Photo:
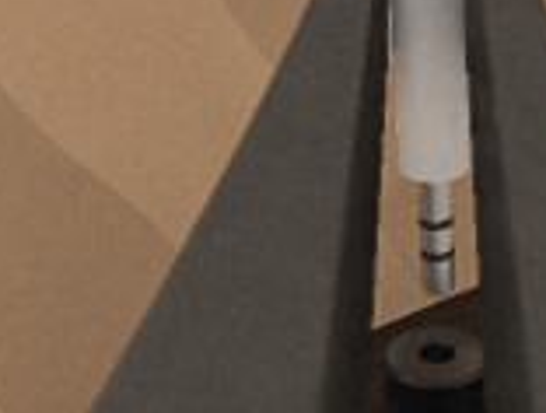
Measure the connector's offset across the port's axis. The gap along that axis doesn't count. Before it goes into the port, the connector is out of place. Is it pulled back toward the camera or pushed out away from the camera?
Pushed out

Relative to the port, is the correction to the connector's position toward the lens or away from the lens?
Toward the lens

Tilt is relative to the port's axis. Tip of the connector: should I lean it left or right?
Left.

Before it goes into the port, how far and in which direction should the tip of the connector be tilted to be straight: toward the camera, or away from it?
5° toward the camera

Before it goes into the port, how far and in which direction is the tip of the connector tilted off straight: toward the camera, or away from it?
5° away from the camera
